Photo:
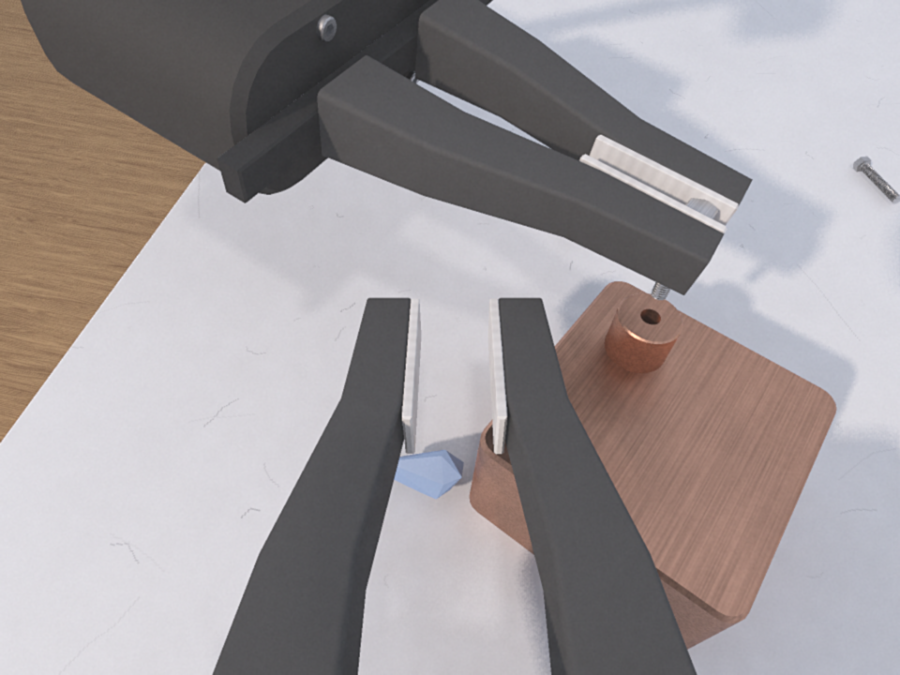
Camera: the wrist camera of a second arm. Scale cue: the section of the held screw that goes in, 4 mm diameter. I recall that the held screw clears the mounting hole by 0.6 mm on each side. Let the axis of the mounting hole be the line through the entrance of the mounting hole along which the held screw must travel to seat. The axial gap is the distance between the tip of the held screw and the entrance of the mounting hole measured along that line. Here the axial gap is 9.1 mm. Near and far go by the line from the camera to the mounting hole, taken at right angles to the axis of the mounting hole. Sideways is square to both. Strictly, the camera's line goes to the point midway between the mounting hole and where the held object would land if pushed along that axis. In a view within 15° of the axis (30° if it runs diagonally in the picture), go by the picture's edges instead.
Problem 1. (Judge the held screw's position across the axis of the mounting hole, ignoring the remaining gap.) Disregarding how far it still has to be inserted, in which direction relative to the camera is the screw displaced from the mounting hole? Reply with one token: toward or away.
toward
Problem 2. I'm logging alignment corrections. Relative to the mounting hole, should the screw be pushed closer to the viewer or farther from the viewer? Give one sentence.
It should be pushed farther from the viewer.
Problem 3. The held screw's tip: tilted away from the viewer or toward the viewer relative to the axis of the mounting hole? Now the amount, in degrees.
0.0°
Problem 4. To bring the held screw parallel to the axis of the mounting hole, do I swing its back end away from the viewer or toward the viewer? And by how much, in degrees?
0.0°
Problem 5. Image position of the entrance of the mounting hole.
(650, 316)
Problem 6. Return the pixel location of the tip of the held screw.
(658, 294)
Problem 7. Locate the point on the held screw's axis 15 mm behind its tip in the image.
(680, 250)
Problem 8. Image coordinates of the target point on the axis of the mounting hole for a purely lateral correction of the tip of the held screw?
(662, 293)
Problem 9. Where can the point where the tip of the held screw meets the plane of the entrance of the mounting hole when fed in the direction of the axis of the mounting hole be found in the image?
(647, 318)
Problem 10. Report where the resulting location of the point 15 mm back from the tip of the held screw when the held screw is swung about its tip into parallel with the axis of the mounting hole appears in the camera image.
(680, 250)
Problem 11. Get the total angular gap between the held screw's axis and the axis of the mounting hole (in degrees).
0.0
